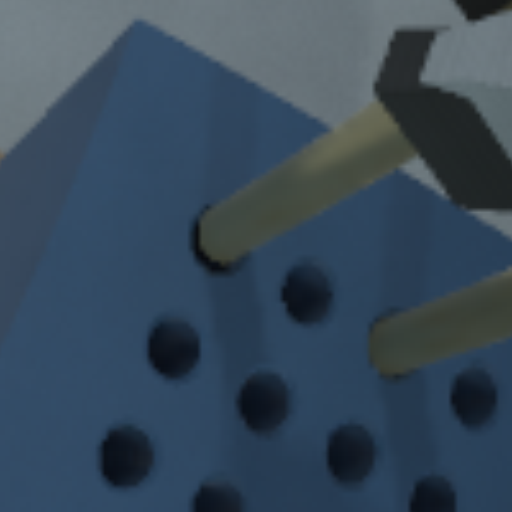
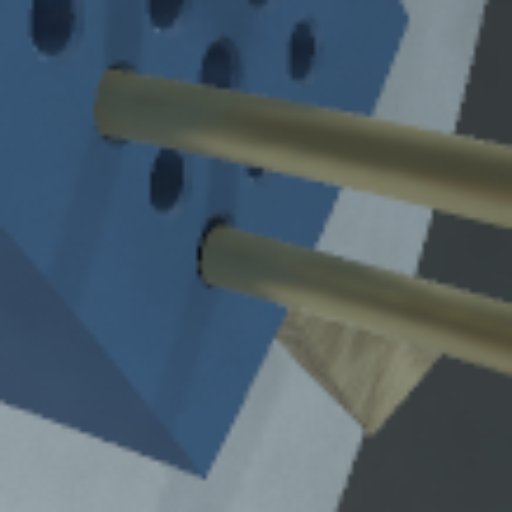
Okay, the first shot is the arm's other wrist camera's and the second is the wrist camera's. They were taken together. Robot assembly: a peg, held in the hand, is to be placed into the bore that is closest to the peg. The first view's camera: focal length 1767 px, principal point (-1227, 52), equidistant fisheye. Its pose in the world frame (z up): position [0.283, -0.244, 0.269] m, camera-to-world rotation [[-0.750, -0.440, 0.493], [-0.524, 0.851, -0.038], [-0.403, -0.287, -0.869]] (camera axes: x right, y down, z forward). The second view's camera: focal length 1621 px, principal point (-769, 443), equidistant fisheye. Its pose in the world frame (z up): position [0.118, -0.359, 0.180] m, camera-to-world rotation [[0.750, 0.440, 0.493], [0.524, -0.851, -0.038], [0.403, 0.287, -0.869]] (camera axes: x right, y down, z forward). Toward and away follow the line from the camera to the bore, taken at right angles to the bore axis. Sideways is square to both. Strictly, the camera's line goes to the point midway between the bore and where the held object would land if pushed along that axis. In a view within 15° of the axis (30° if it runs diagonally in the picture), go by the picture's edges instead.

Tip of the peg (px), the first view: (222, 234)
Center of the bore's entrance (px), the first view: (219, 239)
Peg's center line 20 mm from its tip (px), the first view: (302, 186)
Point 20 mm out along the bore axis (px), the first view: (299, 192)
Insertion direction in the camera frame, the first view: [0.40, 0.29, 0.87]
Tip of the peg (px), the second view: (216, 255)
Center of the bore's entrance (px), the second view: (217, 249)
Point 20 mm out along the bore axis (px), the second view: (408, 302)
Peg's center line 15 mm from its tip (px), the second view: (357, 294)
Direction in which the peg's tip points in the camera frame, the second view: [-0.40, -0.29, 0.87]
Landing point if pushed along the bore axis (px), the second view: (215, 254)
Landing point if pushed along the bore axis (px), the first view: (222, 234)
